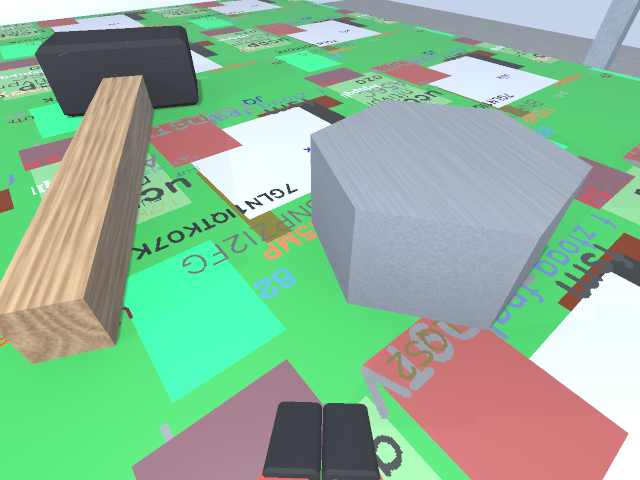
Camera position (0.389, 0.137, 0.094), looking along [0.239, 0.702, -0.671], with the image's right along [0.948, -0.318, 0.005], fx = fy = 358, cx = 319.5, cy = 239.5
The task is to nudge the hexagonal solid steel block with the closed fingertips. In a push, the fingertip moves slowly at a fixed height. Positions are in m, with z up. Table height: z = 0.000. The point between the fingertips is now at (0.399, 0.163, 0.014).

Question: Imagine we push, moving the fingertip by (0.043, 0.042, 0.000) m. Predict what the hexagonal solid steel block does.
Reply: It slides along with almost no turn.

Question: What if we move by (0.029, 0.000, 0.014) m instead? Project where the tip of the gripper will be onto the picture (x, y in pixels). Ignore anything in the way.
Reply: (459, 359)
